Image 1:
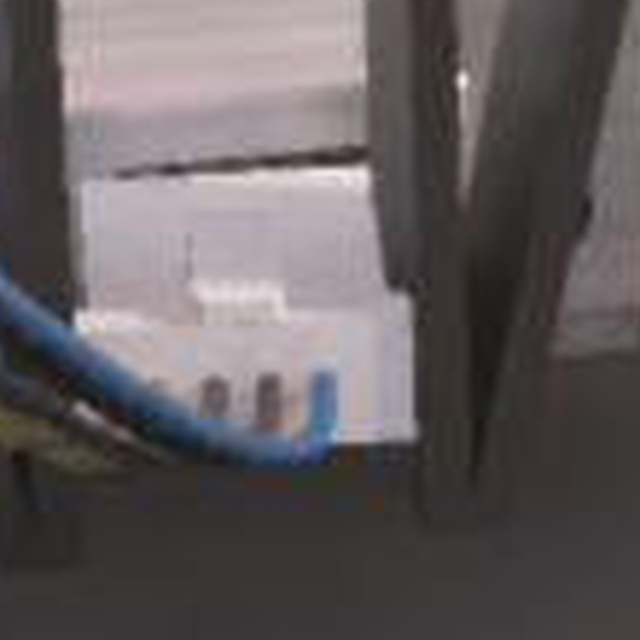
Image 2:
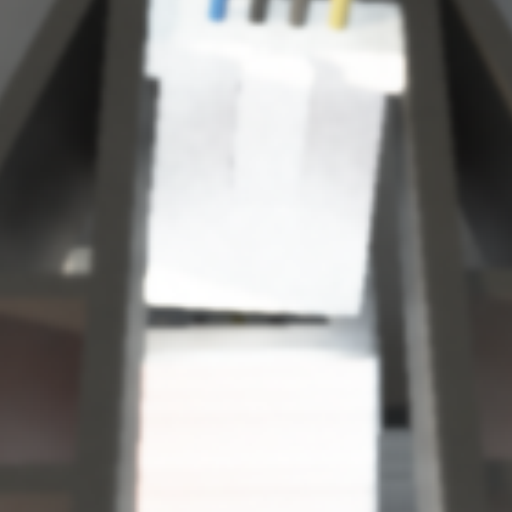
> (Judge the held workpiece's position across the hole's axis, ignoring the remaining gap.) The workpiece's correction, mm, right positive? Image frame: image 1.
2 mm

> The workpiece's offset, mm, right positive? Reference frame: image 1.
-2 mm

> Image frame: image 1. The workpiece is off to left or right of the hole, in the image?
Left

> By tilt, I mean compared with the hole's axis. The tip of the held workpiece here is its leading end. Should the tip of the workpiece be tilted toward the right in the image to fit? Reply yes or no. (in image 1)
no
